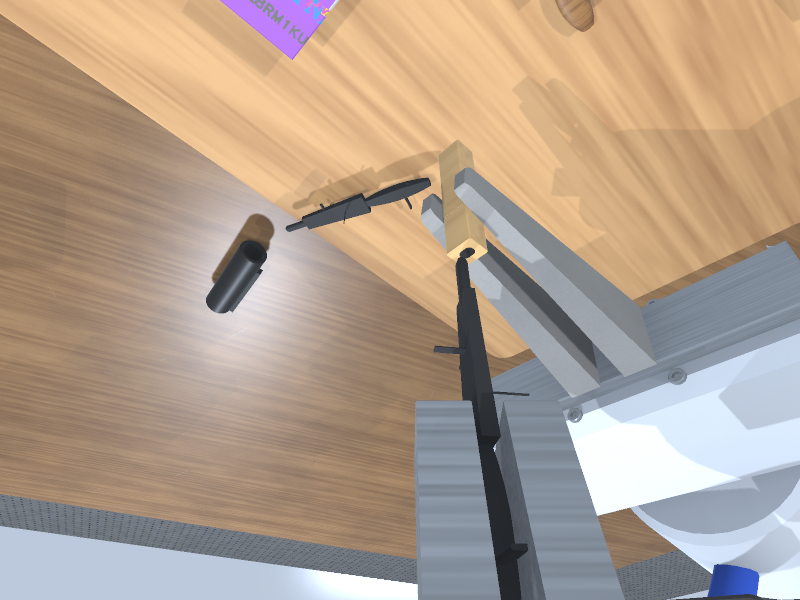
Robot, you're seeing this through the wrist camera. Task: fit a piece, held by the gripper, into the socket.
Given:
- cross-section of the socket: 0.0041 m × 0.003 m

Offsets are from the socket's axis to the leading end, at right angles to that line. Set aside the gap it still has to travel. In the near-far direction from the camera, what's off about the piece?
It's too far from the camera.
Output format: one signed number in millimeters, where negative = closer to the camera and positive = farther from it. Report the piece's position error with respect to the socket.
1.4
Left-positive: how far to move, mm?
-1.7 mm
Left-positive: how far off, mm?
1.7 mm
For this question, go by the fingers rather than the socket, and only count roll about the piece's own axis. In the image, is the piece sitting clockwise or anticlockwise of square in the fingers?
clockwise
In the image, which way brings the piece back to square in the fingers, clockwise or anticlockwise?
anticlockwise
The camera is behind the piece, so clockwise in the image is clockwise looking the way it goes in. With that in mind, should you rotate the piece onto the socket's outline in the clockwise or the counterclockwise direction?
Rotate it in the clockwise direction.
